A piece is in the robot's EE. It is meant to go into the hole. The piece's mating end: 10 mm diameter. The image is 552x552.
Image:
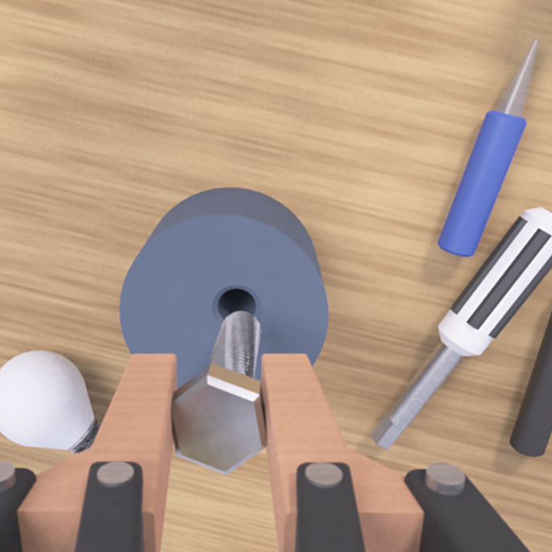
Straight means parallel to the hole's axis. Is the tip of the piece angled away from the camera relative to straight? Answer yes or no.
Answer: yes
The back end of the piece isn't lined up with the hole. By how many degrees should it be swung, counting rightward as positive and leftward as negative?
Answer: +2.6°
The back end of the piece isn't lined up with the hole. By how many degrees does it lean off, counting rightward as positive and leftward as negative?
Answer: -2.6°
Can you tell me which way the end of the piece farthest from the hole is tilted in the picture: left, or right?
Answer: Left
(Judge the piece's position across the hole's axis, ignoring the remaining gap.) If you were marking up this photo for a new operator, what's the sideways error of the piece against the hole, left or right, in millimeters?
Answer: Right, 2 mm
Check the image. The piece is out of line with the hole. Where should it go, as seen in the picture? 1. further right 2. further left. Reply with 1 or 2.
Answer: 2
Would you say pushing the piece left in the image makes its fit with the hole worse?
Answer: No
